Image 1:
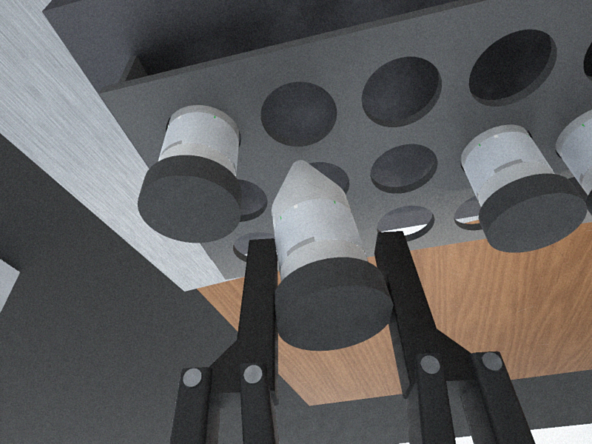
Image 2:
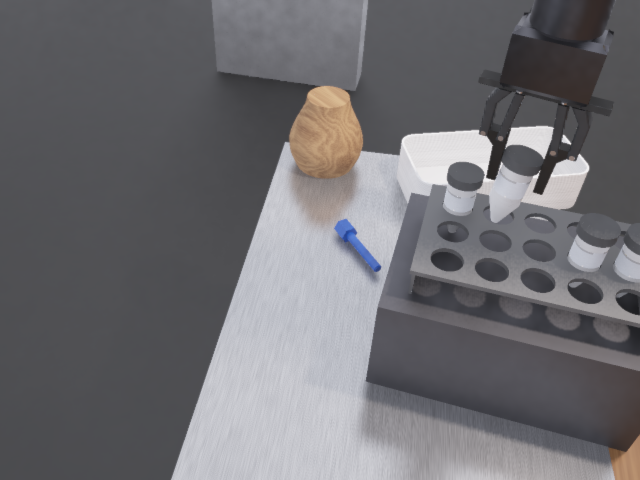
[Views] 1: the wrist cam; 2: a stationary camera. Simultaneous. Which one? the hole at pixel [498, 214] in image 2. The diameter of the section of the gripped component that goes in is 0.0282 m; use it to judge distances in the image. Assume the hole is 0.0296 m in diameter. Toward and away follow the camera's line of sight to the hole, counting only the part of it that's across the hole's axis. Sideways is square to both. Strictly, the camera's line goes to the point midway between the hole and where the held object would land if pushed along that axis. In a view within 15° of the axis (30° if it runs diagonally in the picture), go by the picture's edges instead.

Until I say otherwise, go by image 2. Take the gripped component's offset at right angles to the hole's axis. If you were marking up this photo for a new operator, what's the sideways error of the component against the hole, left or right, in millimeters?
Left, 2.0 mm
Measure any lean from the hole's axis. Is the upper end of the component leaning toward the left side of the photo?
No
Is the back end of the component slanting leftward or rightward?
It slants rightward.
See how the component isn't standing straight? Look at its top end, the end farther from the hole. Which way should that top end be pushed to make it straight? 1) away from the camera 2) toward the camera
2
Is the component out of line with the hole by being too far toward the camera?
Yes
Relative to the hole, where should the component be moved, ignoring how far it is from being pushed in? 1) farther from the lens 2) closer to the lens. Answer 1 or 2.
1
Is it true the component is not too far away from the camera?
Yes
